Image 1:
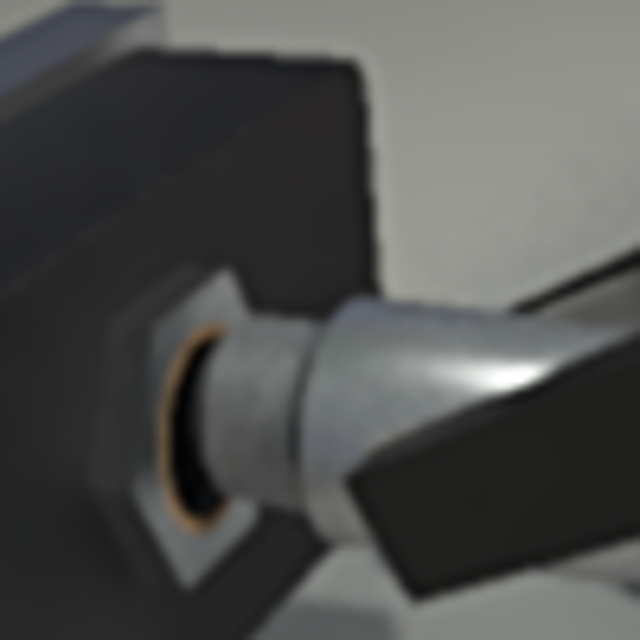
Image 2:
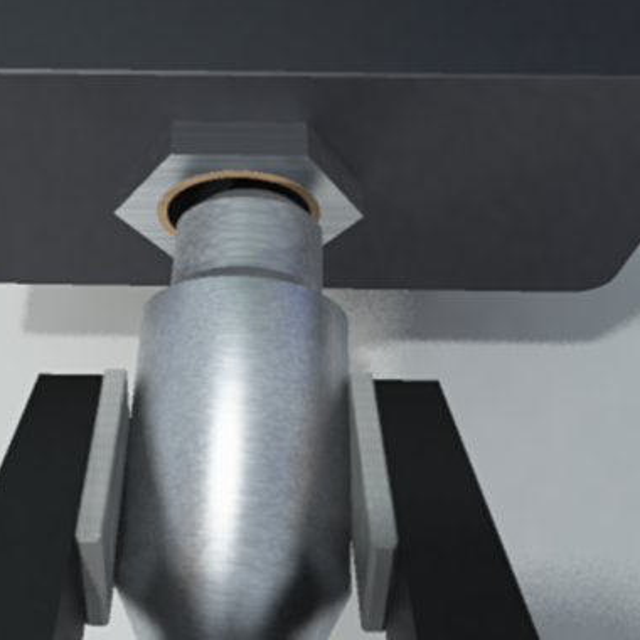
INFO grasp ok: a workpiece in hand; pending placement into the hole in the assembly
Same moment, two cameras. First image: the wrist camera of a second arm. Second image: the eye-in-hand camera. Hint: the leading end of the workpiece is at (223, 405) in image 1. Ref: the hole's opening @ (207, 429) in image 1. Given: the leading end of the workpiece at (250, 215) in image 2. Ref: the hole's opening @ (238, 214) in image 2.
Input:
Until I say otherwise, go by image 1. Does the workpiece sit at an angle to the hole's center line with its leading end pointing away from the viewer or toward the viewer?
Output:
away
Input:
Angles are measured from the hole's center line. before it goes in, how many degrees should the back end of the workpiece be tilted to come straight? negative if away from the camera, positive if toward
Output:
-2°
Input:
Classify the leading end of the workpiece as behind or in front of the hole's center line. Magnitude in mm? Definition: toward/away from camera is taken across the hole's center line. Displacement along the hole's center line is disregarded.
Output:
behind, 0.5 mm
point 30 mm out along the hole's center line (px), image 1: (500, 460)
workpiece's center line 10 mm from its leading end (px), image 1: (317, 417)
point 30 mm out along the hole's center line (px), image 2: (235, 457)
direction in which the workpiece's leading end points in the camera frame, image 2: [0.06, -0.84, 0.55]
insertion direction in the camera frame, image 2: [0.02, -0.83, 0.55]
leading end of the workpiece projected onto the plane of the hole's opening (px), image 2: (250, 206)
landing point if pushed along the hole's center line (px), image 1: (211, 404)
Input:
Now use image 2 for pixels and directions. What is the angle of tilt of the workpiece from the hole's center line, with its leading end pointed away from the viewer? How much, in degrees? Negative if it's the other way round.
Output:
0
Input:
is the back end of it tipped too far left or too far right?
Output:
left
